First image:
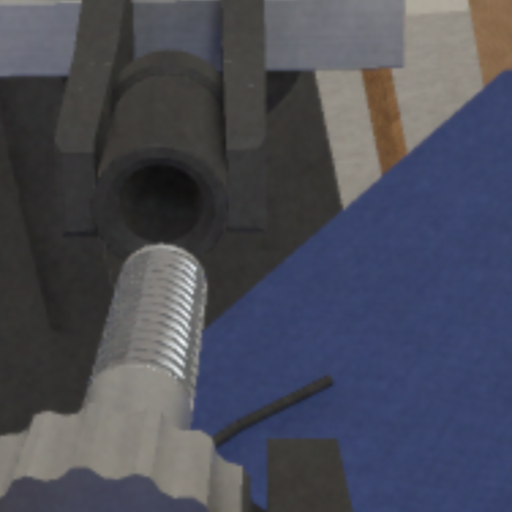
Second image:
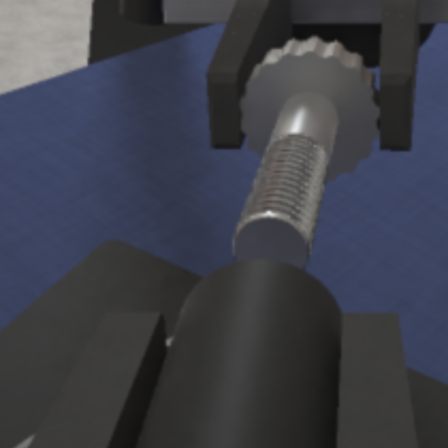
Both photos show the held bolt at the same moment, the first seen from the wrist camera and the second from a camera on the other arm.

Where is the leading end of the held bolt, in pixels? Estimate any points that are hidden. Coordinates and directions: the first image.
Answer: x=162, y=283
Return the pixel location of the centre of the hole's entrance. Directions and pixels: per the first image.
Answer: x=159, y=209
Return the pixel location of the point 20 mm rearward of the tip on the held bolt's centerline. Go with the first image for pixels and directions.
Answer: x=145, y=370
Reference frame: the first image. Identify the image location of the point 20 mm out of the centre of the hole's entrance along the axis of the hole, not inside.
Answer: x=152, y=274
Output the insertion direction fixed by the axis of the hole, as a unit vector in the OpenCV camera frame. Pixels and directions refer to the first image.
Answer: [0.00, -0.26, 0.97]
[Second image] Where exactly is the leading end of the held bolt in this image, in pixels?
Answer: x=270, y=250
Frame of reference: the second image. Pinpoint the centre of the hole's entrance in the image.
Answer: x=262, y=330
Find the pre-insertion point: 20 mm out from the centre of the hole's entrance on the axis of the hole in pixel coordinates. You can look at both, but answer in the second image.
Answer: x=278, y=241
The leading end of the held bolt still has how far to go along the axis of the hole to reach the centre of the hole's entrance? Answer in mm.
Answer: 19.8 mm
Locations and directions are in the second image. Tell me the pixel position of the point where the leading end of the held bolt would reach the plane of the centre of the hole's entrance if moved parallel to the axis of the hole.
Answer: x=253, y=340
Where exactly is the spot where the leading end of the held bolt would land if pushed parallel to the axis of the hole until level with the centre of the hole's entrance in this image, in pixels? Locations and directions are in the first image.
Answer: x=168, y=217
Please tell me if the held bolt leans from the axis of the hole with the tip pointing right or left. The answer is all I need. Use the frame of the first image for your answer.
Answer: Right
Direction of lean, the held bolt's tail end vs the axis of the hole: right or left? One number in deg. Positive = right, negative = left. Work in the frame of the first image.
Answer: -3
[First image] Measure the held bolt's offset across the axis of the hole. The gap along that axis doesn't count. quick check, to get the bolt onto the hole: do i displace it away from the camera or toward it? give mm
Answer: toward the camera, 1.3 mm
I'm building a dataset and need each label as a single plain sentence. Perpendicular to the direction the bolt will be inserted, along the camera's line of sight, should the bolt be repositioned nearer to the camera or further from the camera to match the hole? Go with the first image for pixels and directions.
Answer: It should be repositioned nearer to the camera.
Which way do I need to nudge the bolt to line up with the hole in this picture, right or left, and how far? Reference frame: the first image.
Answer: Left, 1.4 mm
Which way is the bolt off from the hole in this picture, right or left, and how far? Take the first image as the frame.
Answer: Right, 1.4 mm
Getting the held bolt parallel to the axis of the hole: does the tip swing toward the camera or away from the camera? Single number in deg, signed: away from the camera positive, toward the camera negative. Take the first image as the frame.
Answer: 0
